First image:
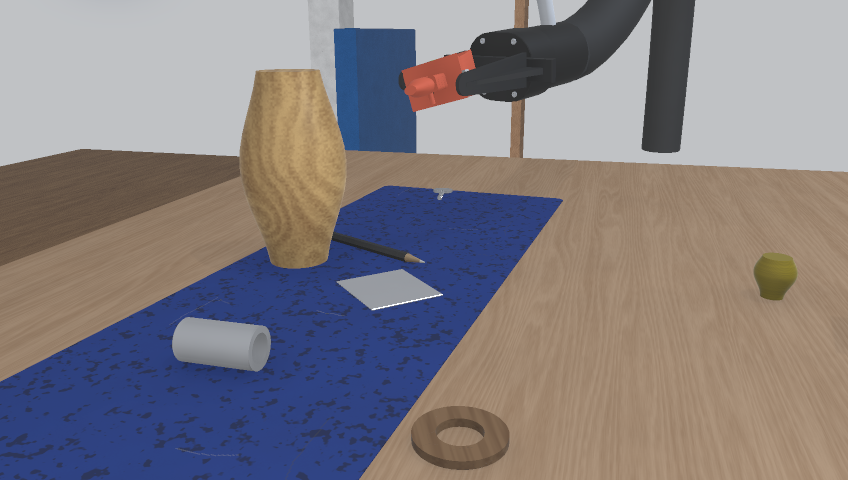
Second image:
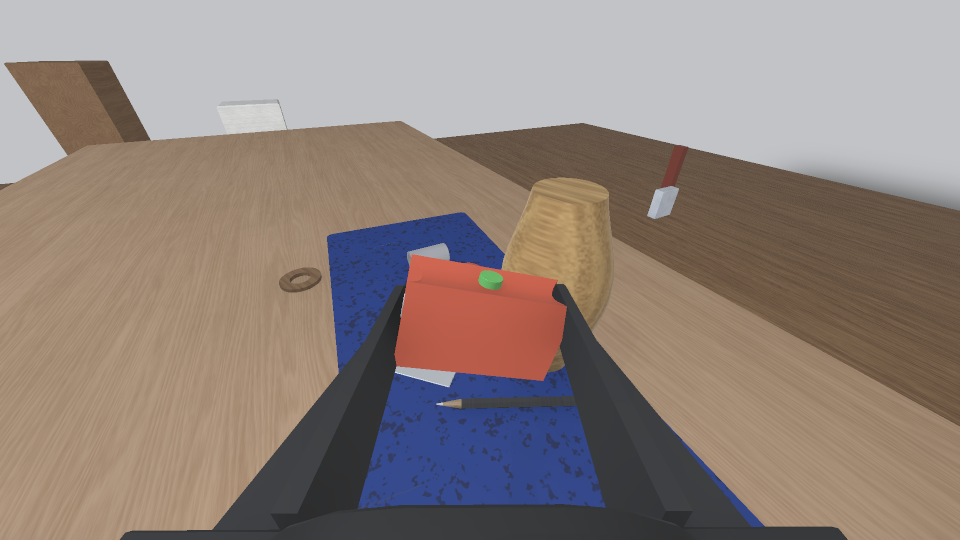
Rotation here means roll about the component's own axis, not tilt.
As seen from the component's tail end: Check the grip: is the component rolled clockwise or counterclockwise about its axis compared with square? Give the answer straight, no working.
Clockwise

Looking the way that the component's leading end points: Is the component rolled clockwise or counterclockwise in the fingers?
Clockwise
